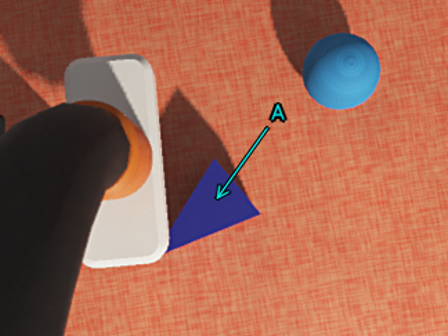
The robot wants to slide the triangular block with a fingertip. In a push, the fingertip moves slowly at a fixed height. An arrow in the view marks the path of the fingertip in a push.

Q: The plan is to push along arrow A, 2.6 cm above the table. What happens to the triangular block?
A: It slides along with almost no turn.
